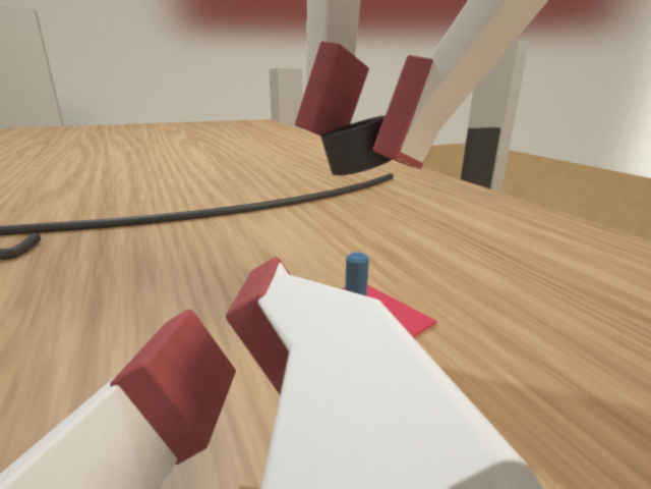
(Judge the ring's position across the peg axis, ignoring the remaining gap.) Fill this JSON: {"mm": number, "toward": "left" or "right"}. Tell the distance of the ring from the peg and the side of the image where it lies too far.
{"mm": 0.8, "toward": "right"}
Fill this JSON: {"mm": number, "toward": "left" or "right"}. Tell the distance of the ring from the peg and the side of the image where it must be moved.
{"mm": 0.8, "toward": "left"}
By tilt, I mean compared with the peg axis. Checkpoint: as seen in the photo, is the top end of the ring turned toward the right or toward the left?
left
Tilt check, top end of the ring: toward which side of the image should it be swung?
Right
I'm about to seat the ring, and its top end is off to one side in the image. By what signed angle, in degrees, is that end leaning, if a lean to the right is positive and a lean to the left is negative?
-18°
